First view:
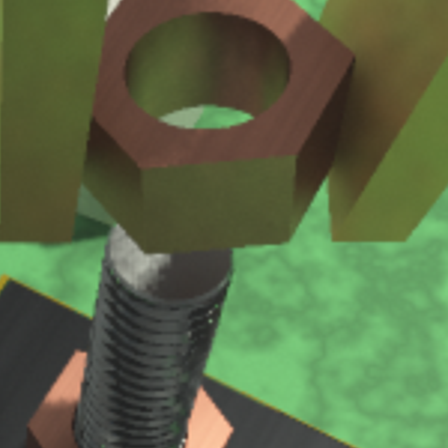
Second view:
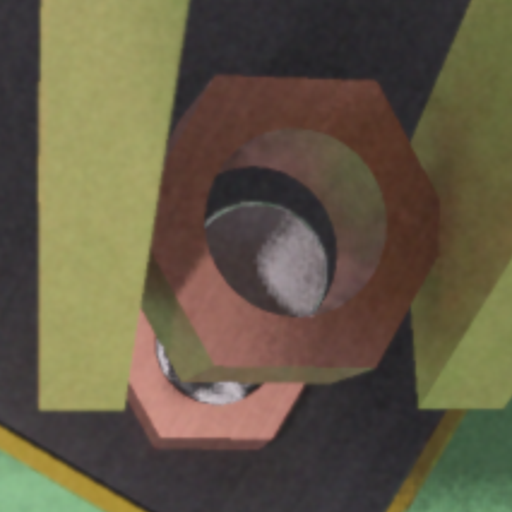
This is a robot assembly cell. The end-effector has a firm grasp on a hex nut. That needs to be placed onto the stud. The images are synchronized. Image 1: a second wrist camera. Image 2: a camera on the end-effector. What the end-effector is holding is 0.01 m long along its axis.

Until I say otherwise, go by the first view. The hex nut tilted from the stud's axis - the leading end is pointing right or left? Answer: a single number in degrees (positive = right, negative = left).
9
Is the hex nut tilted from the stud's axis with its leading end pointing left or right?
Right
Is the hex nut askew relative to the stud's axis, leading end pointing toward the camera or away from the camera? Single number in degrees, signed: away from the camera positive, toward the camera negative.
0
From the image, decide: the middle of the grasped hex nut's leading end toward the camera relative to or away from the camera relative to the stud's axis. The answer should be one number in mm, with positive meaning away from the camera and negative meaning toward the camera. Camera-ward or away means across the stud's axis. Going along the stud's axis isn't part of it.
1.3
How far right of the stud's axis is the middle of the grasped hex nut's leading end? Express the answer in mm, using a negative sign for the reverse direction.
1.1
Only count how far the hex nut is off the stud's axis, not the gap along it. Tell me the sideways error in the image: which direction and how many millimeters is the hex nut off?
Right, 1.1 mm
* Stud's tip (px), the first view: (170, 250)
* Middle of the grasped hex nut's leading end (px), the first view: (205, 161)
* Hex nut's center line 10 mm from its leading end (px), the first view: (206, 70)
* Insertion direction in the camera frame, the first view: [-0.02, 0.51, 0.86]
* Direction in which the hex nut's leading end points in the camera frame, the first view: [0.13, 0.54, 0.83]
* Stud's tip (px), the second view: (255, 272)
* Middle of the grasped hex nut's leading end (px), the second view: (254, 252)
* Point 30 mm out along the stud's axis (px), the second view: (316, 162)
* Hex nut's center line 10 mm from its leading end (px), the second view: (295, 223)
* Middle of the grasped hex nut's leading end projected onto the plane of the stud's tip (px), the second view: (238, 283)
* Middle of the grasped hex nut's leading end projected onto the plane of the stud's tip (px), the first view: (186, 241)
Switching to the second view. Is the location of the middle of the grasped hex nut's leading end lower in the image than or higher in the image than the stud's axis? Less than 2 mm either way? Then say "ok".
ok
